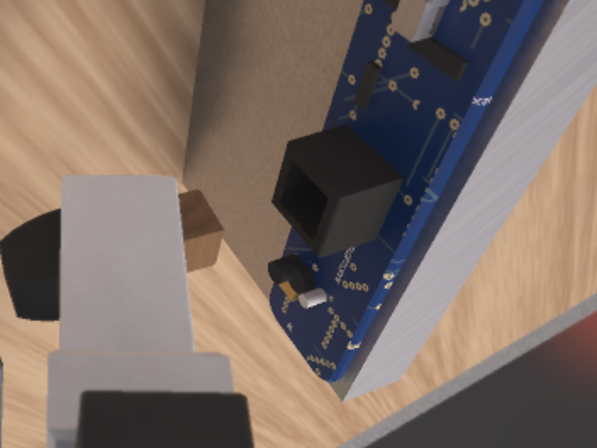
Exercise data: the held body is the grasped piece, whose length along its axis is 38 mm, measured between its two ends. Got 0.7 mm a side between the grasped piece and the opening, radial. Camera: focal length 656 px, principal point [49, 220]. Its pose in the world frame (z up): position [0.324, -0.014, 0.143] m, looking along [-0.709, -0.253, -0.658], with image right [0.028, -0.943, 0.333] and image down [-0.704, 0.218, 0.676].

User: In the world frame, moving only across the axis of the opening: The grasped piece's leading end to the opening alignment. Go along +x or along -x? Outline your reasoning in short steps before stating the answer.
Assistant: Move down in the image ≈ 0.5 mm, along [-0.60, -0.05, 0.80]
Move farther from the camera ≈ 4.4 mm, along [-0.79, -0.07, -0.60]
x: 0.5 × -0.6 + 4.4 × -0.79 = -3.8 mm
=> -x
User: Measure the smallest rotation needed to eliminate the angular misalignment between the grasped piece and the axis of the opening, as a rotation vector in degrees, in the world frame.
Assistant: [3, 0, 0]
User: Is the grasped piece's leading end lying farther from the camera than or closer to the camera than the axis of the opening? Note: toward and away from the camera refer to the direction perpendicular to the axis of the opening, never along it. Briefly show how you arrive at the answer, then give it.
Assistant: Tip at [208, 226], opening at [302, 200]
Gap along the axis ≈ 22.6 mm
Pushed straight in, it lands at [313, 193]
Its miss has a component of 12.9 px closer to the camera
Scale that way ≈ 2.92 px/mm
Offset = 12.9 / 2.92 = 4.4 mm
=> Closer
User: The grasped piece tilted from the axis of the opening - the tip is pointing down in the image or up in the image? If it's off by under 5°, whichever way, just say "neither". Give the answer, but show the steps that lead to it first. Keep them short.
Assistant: Tip at [208, 226]
30 mm back along its center line: [53, 268]
If it were straight, that would be at [56, 274]
The difference has a component of 6.9 px up in the image
At about 5.65 px/mm, that's 6.9 / 5.65 = 1.2 mm
Its tail end leans asin(1.2 / 30) = 2° that way, so its tip points down in the image
=> neither
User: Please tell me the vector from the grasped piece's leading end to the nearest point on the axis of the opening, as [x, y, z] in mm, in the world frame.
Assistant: [-3.8, -0.3, -2.3]
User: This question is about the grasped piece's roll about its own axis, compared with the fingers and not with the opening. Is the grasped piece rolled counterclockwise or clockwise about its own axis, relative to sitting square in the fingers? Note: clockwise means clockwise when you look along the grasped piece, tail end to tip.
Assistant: Counterclockwise
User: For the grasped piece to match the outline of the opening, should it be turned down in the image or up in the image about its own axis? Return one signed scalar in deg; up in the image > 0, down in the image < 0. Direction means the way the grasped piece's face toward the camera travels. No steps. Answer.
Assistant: 3
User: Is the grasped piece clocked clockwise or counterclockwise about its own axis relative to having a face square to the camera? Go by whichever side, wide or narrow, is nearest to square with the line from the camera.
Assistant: Counterclockwise
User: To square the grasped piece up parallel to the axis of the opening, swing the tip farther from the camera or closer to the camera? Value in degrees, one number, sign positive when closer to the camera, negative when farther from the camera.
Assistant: -2
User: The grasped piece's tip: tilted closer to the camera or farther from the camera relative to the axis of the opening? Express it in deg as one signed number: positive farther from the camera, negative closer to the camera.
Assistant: -2
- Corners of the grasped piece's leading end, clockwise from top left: [200, 190], [224, 229], [215, 262], [193, 224]
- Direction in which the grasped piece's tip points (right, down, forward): [0.96, -0.24, 0.15]
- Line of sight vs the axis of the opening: 58°
